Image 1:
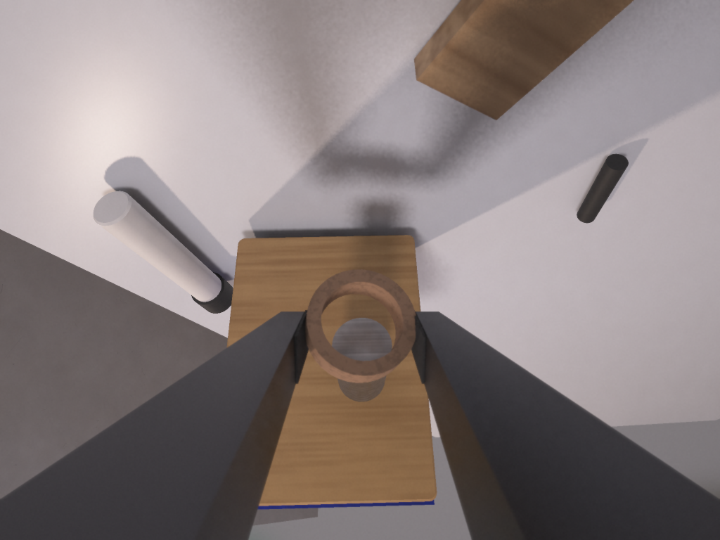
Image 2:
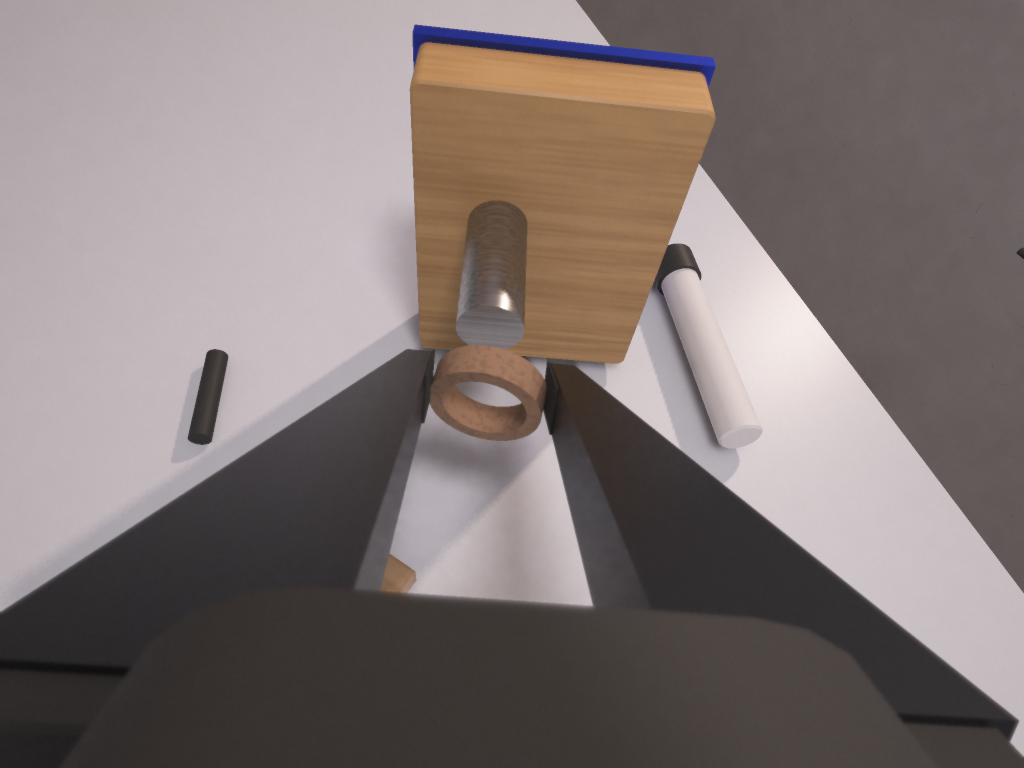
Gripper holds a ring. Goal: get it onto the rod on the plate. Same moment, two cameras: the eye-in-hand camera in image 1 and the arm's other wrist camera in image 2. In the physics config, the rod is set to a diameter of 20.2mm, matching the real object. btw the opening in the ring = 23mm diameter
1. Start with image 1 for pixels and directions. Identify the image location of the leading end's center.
[357, 330]

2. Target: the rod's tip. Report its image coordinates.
[362, 346]

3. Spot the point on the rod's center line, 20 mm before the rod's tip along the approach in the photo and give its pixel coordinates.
[362, 326]

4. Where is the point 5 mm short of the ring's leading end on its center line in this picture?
[360, 324]

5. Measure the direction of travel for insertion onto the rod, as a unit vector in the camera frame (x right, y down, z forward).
[0.00, 0.44, 0.90]

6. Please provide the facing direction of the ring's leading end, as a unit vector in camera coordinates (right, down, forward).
[-0.16, 0.43, 0.89]

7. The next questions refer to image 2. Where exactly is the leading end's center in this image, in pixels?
[491, 381]

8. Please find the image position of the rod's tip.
[490, 329]

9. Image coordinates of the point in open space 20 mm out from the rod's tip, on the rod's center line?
[486, 384]

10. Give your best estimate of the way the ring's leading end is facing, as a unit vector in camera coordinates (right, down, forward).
[0.20, -0.78, 0.59]

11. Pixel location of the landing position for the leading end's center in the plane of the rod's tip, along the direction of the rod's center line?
[495, 327]

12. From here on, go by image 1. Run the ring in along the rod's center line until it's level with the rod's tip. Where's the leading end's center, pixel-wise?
[357, 349]

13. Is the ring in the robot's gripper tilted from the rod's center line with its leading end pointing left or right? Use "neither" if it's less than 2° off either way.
left

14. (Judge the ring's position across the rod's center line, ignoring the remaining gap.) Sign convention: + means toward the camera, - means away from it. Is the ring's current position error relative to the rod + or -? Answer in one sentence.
The error is +.

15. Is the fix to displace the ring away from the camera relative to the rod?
Yes

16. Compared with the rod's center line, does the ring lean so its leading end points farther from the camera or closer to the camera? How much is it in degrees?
0°

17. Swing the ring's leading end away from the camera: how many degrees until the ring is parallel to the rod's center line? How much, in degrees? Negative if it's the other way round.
0

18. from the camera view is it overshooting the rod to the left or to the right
to the left

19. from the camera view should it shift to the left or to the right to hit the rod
to the right
